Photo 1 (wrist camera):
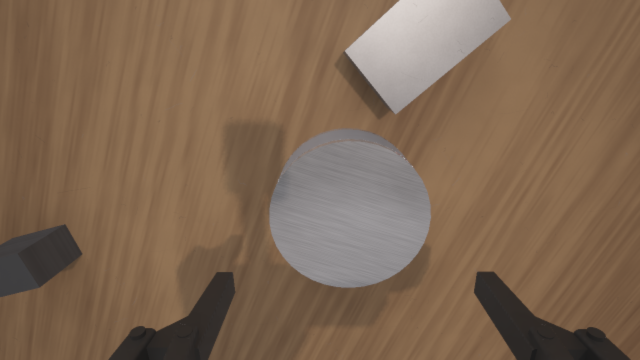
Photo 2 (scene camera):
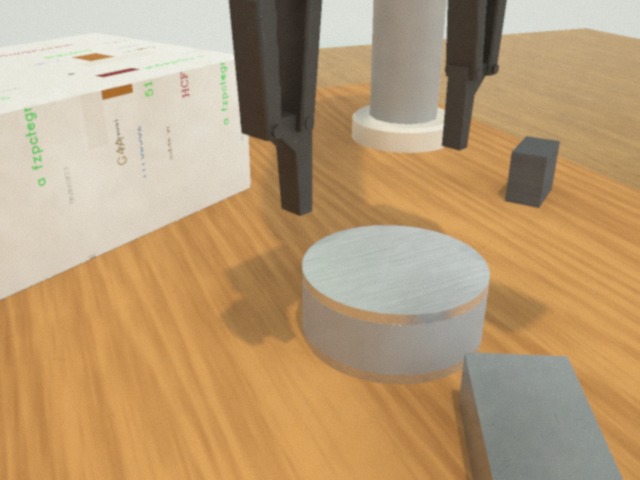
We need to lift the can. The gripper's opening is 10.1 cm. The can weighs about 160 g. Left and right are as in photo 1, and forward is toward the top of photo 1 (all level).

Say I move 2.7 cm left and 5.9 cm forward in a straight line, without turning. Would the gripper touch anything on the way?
No.
